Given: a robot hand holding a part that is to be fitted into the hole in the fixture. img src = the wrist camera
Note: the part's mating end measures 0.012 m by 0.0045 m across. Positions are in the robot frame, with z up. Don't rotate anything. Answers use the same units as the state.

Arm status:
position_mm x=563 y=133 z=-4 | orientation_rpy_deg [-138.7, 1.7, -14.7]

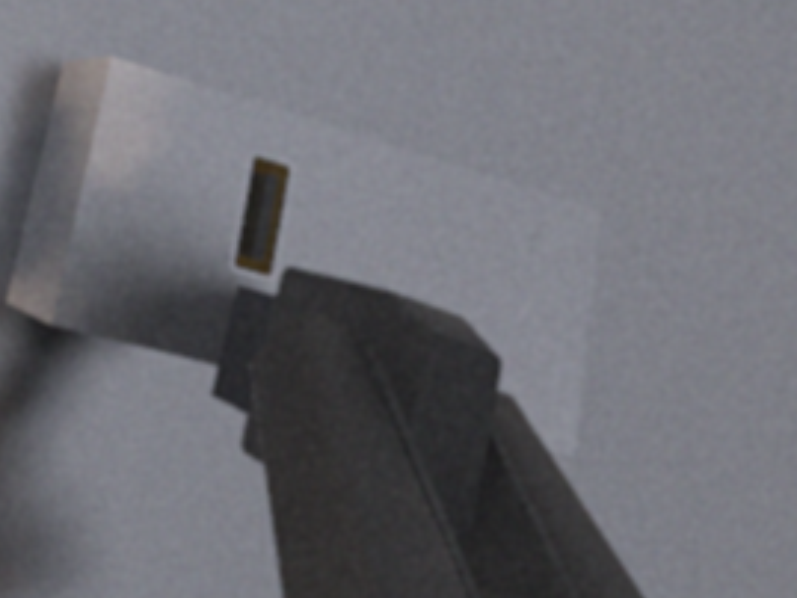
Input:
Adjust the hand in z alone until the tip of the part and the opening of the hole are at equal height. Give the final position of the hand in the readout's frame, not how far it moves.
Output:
x=563 y=133 z=-4
